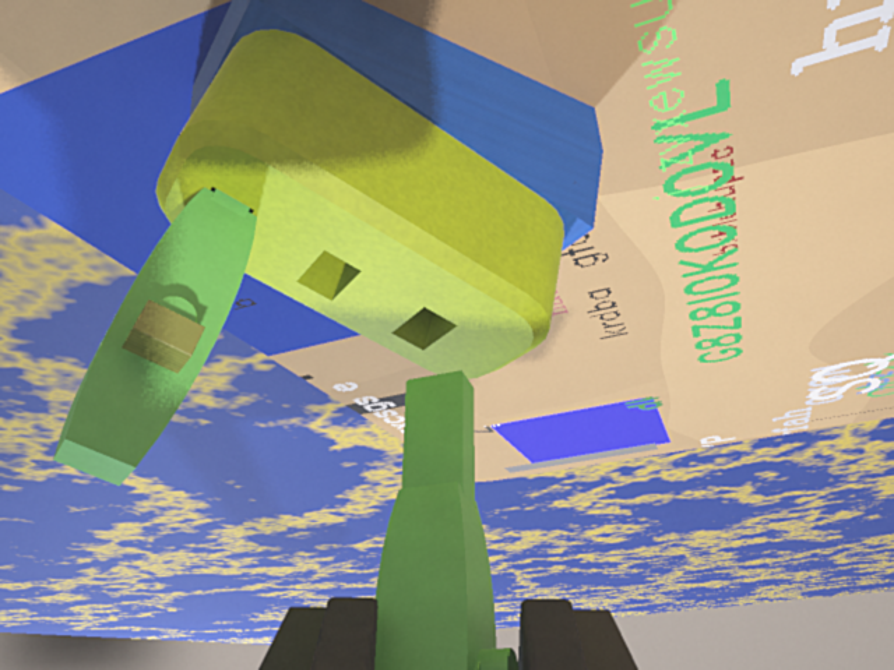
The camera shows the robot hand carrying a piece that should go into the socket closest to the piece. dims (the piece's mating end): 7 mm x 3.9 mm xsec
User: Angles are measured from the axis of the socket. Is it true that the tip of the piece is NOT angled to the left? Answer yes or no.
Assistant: no
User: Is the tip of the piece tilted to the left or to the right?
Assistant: The tip is tilted to the left.
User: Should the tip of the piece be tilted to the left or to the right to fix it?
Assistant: The tip should be tilted to the right.
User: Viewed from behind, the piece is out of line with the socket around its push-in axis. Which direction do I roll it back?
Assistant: Counterclockwise
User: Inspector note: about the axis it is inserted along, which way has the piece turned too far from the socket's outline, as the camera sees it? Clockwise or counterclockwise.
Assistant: clockwise
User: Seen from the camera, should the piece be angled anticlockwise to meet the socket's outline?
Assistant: Yes
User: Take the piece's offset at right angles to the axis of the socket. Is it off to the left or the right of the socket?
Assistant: right
